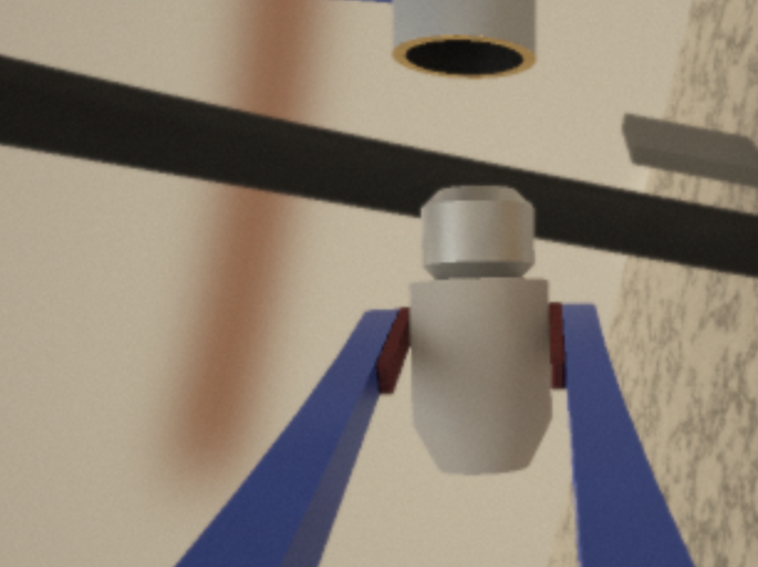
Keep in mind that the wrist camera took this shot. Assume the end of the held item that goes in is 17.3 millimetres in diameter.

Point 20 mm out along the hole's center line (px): (463, 191)
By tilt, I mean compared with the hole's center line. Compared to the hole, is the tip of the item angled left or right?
Left.
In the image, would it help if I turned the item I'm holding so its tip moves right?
Yes
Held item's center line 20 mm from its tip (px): (480, 321)
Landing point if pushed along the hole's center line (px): (478, 66)
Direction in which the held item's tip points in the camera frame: [-0.03, -1.00, 0.05]
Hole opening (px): (464, 58)
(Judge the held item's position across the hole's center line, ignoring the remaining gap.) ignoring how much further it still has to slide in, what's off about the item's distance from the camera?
it's too far
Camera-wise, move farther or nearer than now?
Nearer
